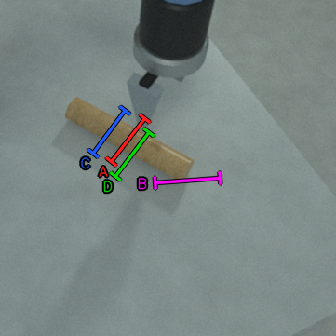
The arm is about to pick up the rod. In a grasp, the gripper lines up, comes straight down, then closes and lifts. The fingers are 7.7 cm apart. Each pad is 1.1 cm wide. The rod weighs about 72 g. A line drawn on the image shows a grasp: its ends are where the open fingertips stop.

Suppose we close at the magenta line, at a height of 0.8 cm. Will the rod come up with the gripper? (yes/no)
no
